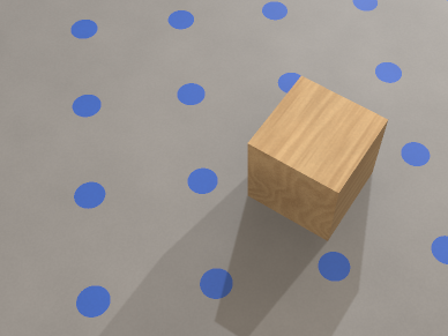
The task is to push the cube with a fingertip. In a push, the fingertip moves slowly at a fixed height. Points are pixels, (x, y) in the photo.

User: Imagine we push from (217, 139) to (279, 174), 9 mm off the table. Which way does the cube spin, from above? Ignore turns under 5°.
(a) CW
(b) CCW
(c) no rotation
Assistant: b
